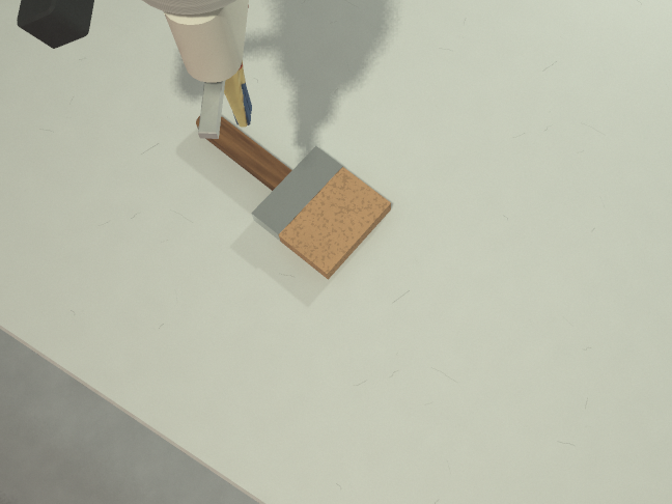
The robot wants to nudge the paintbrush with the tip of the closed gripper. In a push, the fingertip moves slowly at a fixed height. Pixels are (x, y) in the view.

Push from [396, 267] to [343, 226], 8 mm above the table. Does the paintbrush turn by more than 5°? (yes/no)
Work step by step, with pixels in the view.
In the view, it goes mostly left.
The center of mass is at [297, 192].
The push's line passes through the center of mass.
Pushing left, through the center of mass, slides it with almost no turn.
Answer: no
